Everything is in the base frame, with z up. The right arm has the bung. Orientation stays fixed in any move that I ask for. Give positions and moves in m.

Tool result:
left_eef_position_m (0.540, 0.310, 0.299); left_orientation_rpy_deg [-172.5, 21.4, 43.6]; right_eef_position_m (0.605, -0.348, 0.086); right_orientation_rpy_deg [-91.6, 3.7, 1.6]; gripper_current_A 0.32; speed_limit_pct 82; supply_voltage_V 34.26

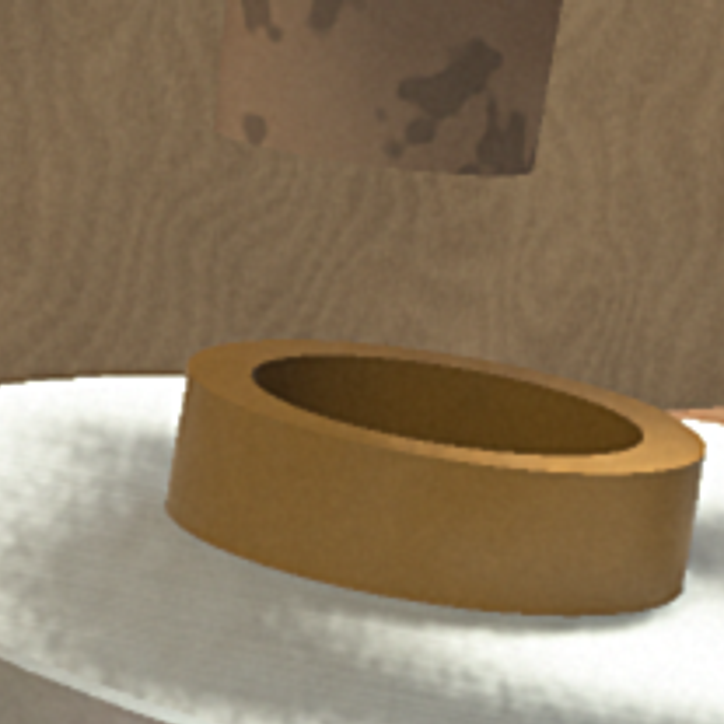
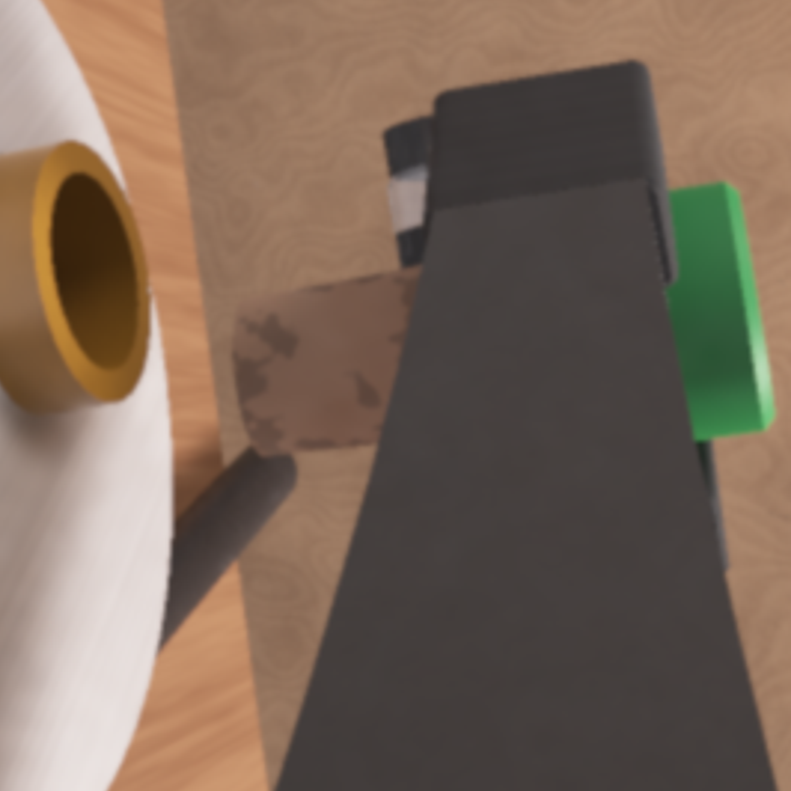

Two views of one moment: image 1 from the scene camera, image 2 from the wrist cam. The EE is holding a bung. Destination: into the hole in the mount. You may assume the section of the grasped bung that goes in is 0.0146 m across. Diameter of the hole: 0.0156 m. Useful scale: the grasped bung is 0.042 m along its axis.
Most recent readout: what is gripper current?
0.32 A
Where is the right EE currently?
(0.605, -0.348, 0.086)
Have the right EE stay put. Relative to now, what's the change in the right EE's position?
(0.000, 0.000, 0.000)
